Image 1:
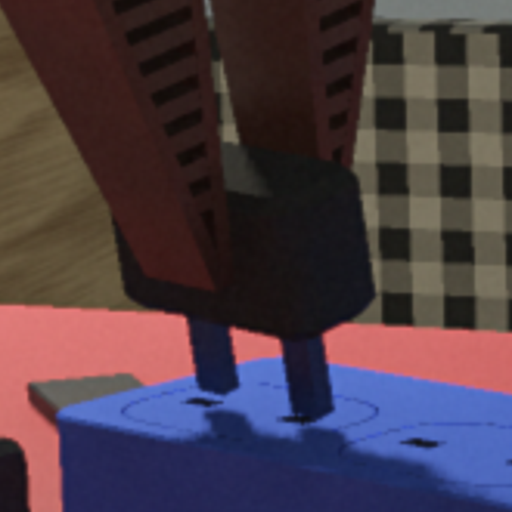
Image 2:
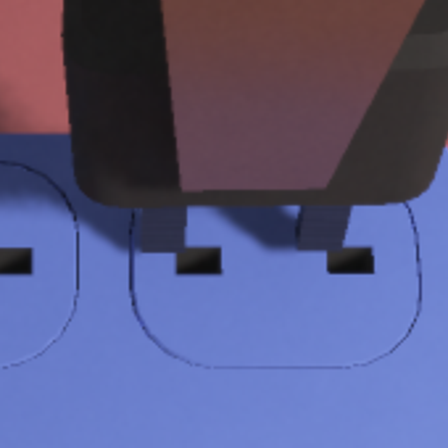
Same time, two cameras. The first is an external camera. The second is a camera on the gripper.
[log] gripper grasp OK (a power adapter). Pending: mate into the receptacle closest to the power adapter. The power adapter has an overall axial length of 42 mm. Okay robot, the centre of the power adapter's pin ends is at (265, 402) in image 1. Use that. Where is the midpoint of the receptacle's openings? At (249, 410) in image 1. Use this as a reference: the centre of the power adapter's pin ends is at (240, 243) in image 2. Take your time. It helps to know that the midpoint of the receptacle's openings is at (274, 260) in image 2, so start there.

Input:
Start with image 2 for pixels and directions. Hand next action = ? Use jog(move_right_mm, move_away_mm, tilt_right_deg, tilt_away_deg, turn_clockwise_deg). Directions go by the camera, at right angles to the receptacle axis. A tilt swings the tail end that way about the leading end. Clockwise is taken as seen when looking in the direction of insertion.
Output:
jog(5.3, 0.2, 5, -10, -1)
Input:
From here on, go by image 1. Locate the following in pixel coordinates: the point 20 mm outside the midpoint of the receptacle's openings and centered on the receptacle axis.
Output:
(244, 294)
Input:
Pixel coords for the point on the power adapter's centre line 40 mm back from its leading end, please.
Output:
(230, 179)
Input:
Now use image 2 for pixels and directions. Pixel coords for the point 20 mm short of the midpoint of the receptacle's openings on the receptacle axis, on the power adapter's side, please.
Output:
(297, 184)
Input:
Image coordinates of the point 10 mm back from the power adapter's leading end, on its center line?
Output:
(245, 194)
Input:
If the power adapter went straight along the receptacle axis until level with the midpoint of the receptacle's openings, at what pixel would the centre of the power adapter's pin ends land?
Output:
(238, 252)
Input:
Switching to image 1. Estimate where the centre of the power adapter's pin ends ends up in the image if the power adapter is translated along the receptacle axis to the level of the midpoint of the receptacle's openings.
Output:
(266, 416)
